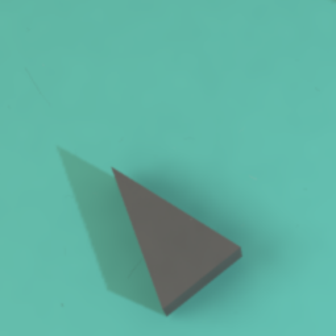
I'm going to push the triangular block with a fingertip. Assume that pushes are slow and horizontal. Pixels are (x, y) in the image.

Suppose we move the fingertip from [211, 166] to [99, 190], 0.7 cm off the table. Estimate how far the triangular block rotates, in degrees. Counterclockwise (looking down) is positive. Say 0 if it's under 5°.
23
